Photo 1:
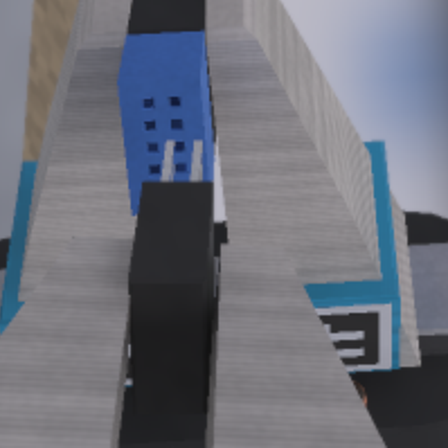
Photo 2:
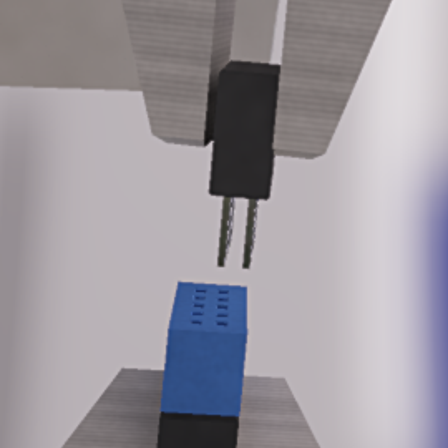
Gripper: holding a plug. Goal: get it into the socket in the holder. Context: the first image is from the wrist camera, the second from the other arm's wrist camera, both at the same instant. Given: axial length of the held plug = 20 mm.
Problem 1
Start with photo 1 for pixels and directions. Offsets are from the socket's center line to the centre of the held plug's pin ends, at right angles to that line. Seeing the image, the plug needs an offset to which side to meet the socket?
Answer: The left

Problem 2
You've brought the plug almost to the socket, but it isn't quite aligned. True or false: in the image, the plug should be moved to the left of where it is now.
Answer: True

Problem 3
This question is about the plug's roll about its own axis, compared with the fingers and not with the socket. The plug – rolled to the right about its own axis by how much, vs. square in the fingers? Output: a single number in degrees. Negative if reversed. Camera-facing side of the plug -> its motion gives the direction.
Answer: -5

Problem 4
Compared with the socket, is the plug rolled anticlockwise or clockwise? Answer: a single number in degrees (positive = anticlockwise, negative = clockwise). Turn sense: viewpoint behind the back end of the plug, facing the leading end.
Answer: -3

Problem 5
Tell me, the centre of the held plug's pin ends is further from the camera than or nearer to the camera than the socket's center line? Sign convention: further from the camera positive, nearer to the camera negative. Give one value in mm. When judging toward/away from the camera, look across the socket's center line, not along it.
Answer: 0.1
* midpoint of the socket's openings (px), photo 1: (165, 147)
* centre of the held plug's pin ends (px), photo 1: (185, 190)
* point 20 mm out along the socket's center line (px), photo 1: (147, 294)
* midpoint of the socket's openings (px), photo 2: (210, 305)
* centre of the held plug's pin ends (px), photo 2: (236, 253)
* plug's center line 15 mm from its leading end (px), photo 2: (249, 113)
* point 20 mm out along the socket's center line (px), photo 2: (228, 120)
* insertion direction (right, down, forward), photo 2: [-0.10, 0.99, 0.05]
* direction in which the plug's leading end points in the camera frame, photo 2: [-0.09, 0.99, 0.04]
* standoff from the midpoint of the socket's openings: 6.0 mm
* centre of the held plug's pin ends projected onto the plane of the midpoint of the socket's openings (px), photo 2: (231, 309)
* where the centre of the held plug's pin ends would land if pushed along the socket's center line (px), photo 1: (188, 150)

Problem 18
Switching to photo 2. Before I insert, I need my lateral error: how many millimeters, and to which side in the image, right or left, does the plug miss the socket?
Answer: 2.2 mm, right

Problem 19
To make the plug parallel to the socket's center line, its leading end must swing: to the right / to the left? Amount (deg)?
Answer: 0°
